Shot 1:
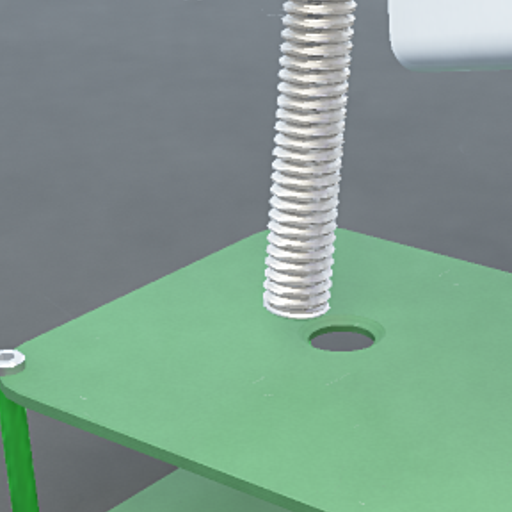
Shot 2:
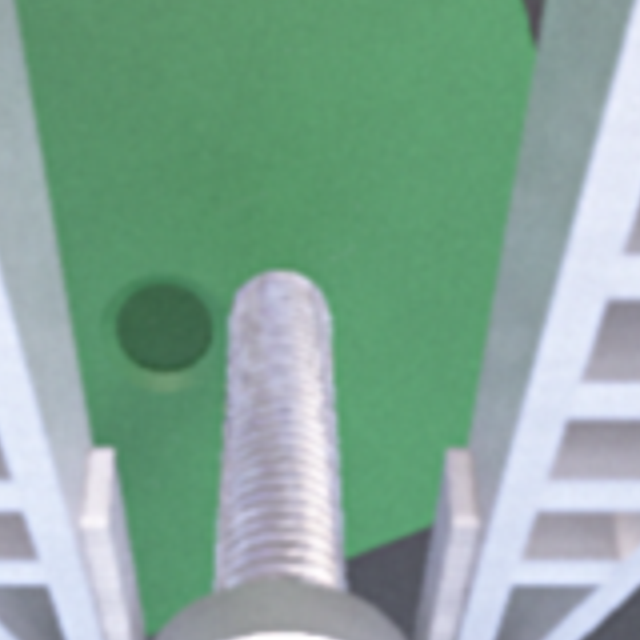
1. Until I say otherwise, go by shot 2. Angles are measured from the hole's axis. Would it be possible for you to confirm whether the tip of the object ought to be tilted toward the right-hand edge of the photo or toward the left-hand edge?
It ought to be tilted toward the left-hand edge.

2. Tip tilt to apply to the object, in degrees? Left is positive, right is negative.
+4.8°

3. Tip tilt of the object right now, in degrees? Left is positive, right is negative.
-4.8°

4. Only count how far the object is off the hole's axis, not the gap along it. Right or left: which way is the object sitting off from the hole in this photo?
right

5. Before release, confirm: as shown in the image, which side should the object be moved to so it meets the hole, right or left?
Left

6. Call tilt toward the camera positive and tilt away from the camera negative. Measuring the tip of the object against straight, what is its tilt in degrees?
-2.7°

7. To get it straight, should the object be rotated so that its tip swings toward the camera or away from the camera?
Toward the camera

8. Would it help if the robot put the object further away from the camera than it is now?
Yes

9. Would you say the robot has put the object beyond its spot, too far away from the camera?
No

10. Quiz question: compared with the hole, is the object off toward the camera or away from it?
Toward it
